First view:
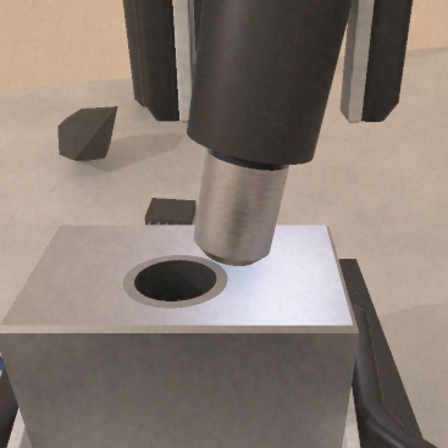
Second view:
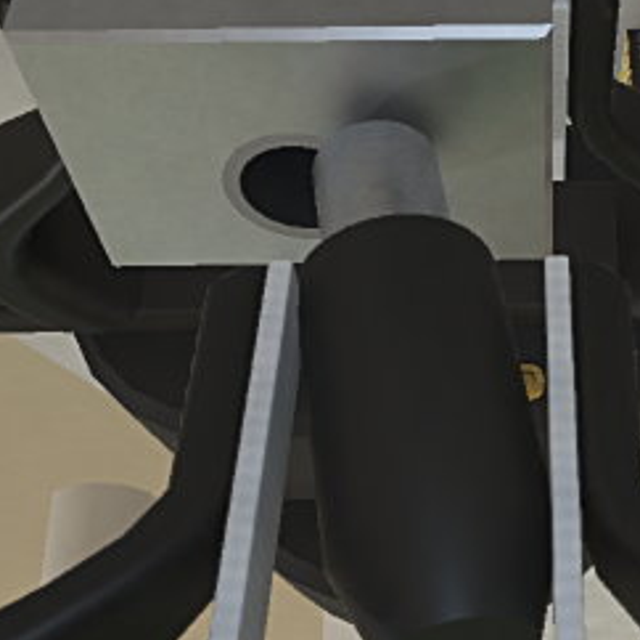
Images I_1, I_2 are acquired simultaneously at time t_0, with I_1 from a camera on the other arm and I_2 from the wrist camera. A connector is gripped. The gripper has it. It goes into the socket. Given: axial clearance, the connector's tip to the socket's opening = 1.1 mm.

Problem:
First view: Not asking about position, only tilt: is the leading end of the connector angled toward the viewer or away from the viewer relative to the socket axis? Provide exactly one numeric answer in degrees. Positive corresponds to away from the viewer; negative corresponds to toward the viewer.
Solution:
-2
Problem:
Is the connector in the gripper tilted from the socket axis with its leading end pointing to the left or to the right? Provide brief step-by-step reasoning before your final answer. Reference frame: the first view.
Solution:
Leading end at (230, 253)
20 mm back along its center line: (261, 87)
If it were straight, that would be at (227, 85)
The difference has a component of 34.5 px to the right
At about 9.2 px/mm, that's 34.5 / 9.2 = 3.8 mm
Its back end leans asin(3.8 / 20) = 11° that way, so its leading end points to the left
Final answer: left
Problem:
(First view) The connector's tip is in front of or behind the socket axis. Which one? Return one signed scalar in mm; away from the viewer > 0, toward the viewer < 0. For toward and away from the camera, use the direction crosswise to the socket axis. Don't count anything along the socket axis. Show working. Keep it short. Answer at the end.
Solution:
The first view: leading end at (230, 253), socket at (175, 279)
The second view: leading end at (373, 156), socket at (301, 188)
Let g be the gap along the axis, d the offset away from the first view's camera, and s the offset to the right in the first view
s ≈ 7.0 mm
In the first view it looks 2.8 mm out along the axis: 0.87 g + 0.5 d - 0.03 s = 2.8
In the second view it looks -3.3 mm out along the axis: 0.75 g - 0.63 d - 0.21 s = -3.3
Solving: g = 1.1 mm, d = 4.2 mm
Final answer: 4.2
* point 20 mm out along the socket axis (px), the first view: (161, 108)
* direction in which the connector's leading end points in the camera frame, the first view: [-0.18, 0.82, 0.55]
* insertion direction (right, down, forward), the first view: [0.00, 0.80, 0.61]
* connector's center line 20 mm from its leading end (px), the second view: (408, 350)
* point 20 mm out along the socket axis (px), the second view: (277, 390)
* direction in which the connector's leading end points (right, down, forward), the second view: [-0.22, -0.78, 0.59]
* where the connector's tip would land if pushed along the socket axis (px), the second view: (374, 146)
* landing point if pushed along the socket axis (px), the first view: (230, 261)
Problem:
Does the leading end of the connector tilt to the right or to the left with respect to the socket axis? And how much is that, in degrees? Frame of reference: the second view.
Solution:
10° left
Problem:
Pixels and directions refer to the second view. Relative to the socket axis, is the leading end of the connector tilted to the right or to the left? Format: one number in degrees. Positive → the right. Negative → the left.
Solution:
-10
